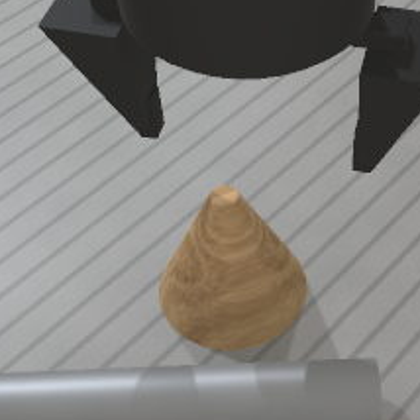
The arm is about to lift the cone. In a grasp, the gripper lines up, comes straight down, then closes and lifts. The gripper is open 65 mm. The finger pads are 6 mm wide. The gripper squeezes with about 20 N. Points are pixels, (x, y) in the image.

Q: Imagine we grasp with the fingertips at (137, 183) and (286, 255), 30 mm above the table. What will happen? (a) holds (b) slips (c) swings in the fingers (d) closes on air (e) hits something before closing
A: a
